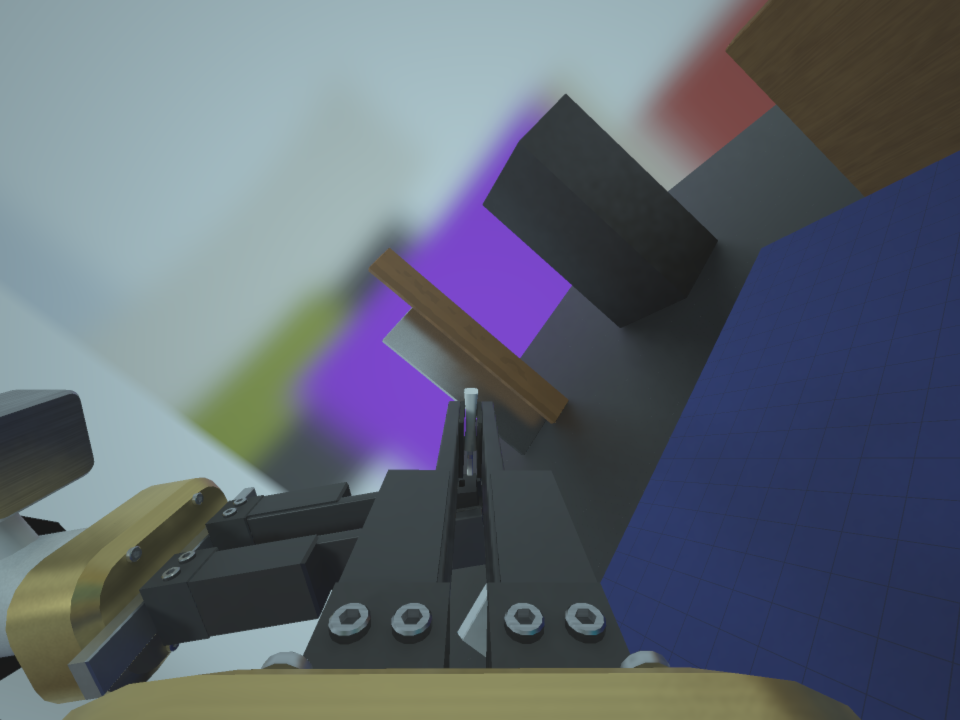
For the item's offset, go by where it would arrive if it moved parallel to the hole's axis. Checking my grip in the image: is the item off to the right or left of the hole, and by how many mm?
Right, 4 mm
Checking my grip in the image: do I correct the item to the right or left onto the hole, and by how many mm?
Left, 4 mm
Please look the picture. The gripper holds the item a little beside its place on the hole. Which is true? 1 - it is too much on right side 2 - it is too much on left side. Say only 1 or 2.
1
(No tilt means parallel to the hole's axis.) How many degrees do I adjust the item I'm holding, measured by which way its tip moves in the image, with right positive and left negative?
7°
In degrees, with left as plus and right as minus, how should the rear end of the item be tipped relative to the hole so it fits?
+7°
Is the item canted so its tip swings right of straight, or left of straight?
Left
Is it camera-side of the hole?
No.
